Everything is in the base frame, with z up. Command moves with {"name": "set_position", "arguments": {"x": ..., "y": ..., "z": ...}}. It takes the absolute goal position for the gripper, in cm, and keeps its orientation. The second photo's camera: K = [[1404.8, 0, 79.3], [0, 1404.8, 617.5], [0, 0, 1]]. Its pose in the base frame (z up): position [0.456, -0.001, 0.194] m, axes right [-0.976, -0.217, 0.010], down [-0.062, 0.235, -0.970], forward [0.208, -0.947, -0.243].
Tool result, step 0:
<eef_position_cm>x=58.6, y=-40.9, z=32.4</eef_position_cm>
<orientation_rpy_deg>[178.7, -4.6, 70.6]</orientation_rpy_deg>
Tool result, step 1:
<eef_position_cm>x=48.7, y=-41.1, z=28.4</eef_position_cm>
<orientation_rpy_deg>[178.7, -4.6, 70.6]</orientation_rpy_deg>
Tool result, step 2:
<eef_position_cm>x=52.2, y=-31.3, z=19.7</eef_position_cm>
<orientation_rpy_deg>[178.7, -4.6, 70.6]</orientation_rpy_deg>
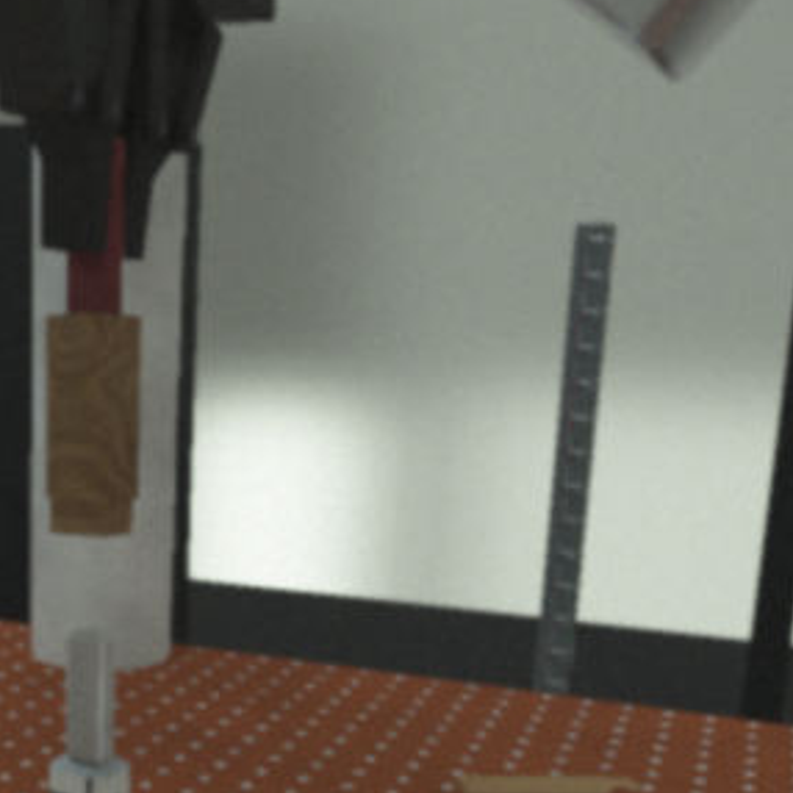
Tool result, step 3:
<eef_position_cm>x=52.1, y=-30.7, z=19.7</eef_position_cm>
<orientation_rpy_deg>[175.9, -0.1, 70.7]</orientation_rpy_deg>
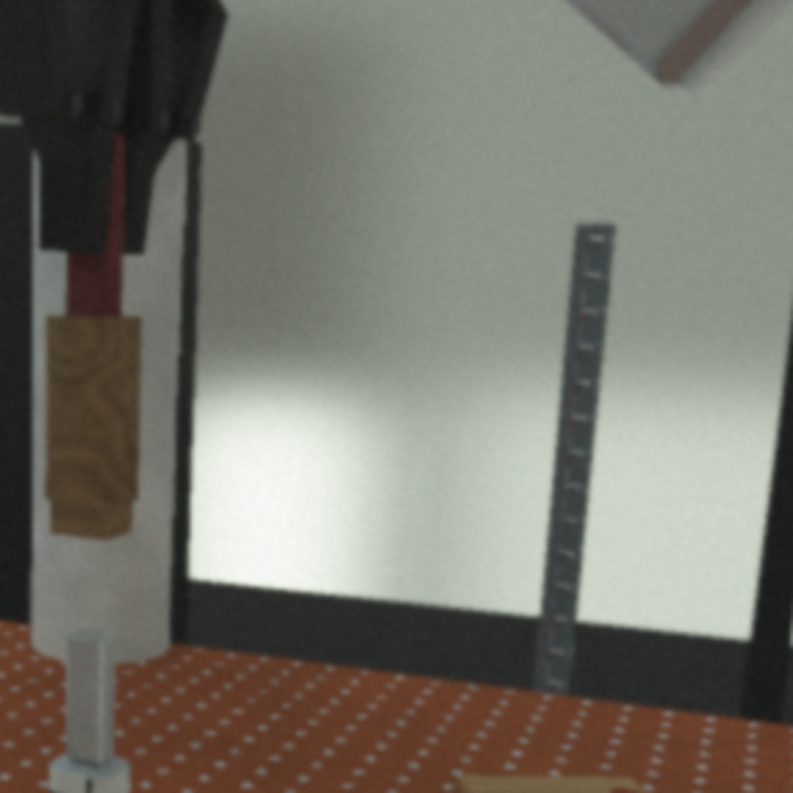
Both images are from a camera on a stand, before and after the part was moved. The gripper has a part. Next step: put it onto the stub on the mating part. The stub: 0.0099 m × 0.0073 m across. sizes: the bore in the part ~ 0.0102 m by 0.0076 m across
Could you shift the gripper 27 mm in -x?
{"name": "set_position", "arguments": {"x": 49.4, "y": -30.7, "z": 19.7}}
